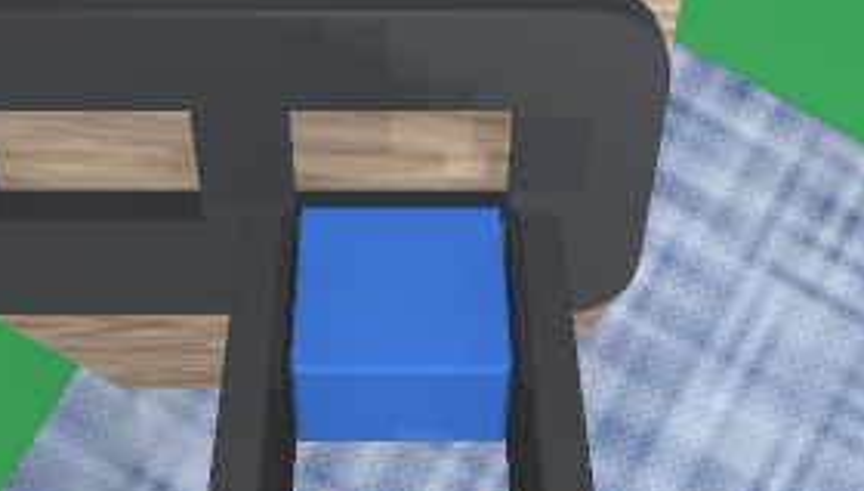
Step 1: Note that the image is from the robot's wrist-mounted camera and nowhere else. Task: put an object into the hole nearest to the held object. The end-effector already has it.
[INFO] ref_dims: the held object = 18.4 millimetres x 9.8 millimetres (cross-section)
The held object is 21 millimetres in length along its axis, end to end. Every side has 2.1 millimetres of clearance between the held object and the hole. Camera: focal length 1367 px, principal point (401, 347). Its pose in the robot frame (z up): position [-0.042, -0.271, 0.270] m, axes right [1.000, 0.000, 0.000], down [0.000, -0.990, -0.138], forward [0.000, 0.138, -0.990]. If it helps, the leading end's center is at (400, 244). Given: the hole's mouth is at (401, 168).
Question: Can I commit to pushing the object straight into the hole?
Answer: Yes. It's lined up and straight, so slide it straight in.
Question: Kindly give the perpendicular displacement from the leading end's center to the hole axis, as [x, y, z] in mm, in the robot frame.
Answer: [0.1, 0.6, 0.8]
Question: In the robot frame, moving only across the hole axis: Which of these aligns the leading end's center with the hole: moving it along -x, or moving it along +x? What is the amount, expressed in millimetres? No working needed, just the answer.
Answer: +x, 0.1 mm
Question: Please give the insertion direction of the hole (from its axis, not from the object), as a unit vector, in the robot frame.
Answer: [0.00, 0.81, -0.58]
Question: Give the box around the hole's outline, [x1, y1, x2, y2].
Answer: [284, 111, 518, 221]
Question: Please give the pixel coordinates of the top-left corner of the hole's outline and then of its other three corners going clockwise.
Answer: (284, 111), (518, 111), (509, 221), (293, 221)
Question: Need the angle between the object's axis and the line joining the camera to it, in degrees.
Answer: 42.4 deg
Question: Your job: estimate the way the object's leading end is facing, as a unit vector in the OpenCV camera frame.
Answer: [0.00, -0.73, 0.69]
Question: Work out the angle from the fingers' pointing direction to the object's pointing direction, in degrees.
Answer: 0.3 deg
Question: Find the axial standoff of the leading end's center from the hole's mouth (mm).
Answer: 10.2 mm
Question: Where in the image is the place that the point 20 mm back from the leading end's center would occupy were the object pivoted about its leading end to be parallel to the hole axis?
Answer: (400, 400)
